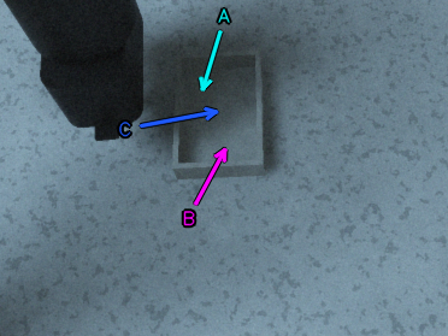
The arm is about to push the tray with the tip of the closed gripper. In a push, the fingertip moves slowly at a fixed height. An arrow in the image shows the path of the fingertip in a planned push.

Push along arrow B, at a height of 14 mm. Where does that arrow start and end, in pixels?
From (195, 203) to (224, 149)

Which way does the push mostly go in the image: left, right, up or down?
up

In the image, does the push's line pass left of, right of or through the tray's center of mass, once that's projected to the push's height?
Right of it

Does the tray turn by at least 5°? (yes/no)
yes
